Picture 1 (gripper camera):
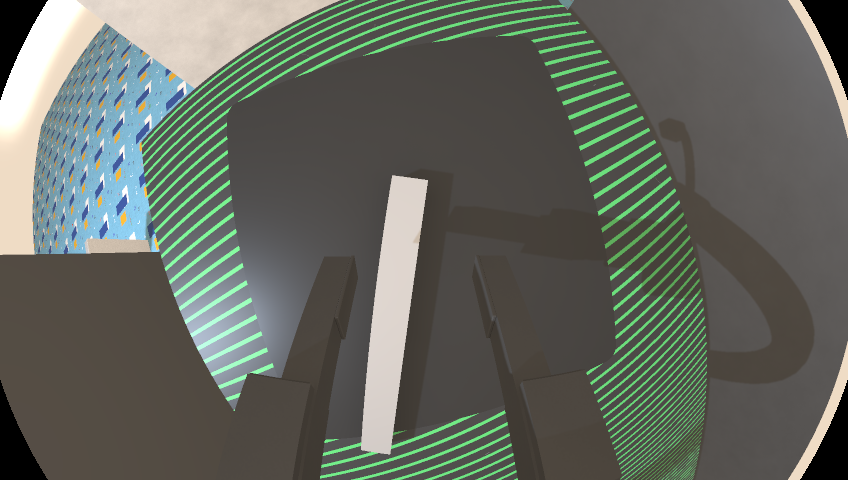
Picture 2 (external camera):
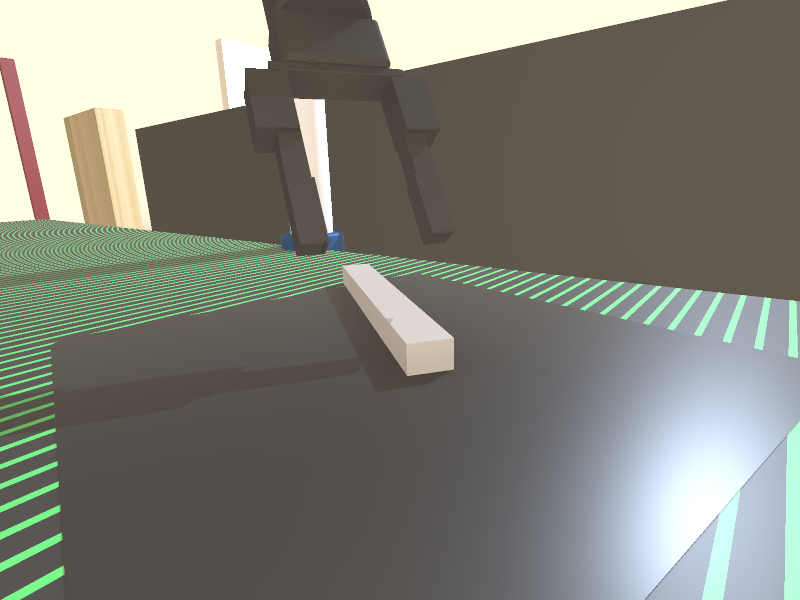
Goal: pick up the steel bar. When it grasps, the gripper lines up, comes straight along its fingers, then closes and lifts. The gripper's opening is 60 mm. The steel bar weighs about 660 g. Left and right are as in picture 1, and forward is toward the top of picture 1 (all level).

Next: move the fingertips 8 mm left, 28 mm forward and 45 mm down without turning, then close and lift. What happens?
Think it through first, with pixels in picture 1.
Open fingertips: (358, 220) and (447, 219)
Their height above the table: 12 mm
Way in: clear.
The fingers overlap it by 11 mm from their tips.
Width at the pads: 26 mm
Once gripped, the pads press on it about 10° from head-on.
Weight: about 660 g
Center of mass: (389, 333)
That's more twist than the pads can resist.
Answer: It swings in the fingers, since they grip too far from its center of mass.

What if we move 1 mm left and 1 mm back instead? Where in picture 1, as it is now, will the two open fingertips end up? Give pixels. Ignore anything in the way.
(354, 269) and (471, 268)

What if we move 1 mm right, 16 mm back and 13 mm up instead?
(352, 301) and (479, 300)

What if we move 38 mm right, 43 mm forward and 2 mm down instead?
(431, 183) and (538, 186)

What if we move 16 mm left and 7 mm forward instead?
(327, 252) and (443, 252)
